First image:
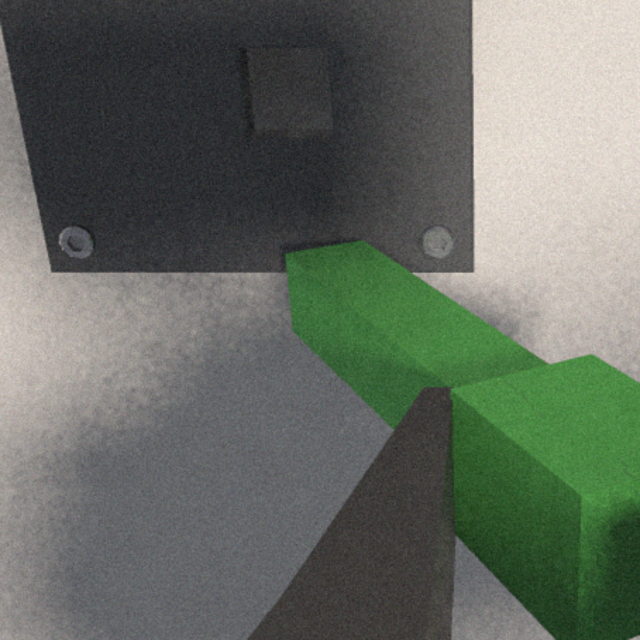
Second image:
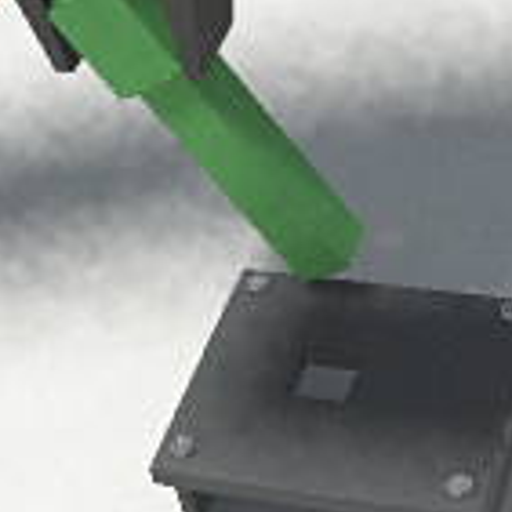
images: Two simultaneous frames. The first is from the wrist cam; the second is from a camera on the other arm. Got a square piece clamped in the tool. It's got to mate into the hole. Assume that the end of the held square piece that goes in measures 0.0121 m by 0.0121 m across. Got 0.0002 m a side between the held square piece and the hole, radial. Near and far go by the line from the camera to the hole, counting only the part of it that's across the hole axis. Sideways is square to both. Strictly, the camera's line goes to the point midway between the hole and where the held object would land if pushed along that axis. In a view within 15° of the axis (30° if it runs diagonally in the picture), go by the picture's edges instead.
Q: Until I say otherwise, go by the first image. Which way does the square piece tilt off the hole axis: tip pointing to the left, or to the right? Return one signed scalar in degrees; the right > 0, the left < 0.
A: -24
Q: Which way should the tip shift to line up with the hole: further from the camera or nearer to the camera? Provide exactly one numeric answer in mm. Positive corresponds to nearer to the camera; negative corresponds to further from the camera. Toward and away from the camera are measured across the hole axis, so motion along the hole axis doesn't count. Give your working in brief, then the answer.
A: The first image: tip at (325,284), hole at (286,93)
The second image: tip at (335,257), hole at (323,373)
Let g be the gap along the axis, d the offset away from the first image's camera, and s the offset to the right in the first image
s ≈ 18.2 mm
In the first image it looks 16.8 mm out along the axis: 0.27 g + 0.94 d - 0.21 s = 16.8
In the second image it looks 23.2 mm out along the axis: 0.7 g + 0.39 d + 0.6 s = 23.2
Solving: g = 6.3 mm, d = 20.1 mm
Answer: 20.1
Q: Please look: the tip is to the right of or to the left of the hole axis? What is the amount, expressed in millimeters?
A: 18.2 mm right
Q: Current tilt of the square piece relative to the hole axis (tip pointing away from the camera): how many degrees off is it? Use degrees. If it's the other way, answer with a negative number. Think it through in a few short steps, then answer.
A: Tip at (325,284)
50 mm back along its center line: (490,417)
If it were straight, that would be at (258,456)
The difference has a component of 115.4 px nearer to the camera
At about 8.13 px/mm, that's 115.4 / 8.13 = 14.2 mm
Its tail end leans asin(14.2 / 50) = 16° that way, so its tip points further from the camera
Answer: 16
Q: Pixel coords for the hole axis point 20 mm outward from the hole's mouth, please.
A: (258,125)
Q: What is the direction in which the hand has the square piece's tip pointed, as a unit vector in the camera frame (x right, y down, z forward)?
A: [-0.49, -0.37, 0.79]
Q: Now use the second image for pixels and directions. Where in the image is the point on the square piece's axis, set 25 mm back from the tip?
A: (263,173)
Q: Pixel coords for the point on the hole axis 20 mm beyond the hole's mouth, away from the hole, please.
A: (309,300)
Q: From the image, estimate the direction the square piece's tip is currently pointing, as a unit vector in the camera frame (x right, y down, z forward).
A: [0.51, 0.64, 0.58]
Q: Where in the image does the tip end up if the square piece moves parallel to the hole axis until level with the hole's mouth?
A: (339,280)
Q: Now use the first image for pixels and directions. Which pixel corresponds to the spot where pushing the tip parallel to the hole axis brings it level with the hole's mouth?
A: (331,268)
